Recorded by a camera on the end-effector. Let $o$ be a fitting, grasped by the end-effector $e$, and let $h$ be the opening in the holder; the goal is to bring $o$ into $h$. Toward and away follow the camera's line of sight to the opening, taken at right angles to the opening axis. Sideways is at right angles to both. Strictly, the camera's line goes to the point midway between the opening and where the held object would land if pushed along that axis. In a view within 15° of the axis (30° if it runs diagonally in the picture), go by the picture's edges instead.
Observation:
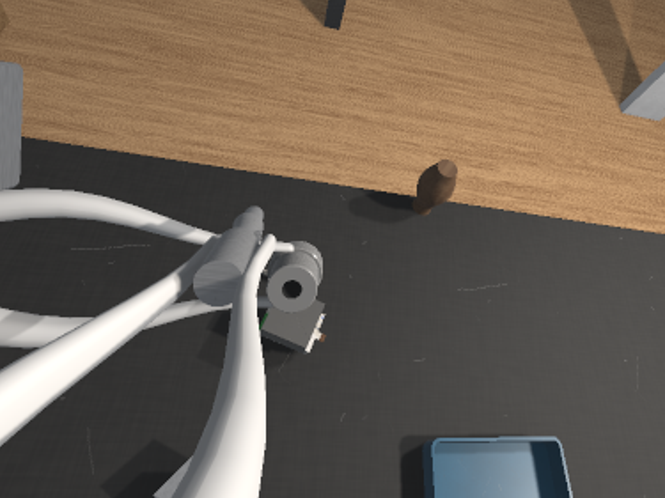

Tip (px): x=254, y=214
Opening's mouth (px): x=291, y=289
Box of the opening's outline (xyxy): [281, 280, 302, 298]
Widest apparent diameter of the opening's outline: 20 px
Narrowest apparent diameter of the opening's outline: 19 px
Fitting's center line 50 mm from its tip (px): x=225, y=271
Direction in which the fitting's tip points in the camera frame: [-0.17, -0.13, 0.98]
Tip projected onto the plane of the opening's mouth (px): x=256, y=211
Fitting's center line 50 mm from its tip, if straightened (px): x=219, y=271
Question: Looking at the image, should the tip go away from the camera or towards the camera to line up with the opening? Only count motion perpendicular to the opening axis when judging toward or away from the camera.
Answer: Away
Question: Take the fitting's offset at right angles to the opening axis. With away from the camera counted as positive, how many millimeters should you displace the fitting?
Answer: 25 mm
